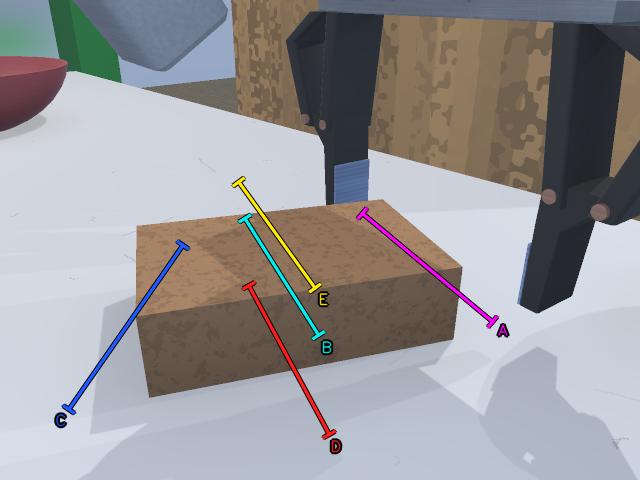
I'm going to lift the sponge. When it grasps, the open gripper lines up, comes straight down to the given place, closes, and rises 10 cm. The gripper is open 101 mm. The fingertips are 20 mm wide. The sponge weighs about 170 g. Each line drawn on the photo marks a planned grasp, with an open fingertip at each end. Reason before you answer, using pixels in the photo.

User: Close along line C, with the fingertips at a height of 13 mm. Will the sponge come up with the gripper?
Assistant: Open fingertips: (68, 409) and (182, 245)
Way in: clear.
The fingers overlap it by 16 mm from their tips.
They meet a corner or a slope.
That's too steep for friction to hold.
Answer: No.
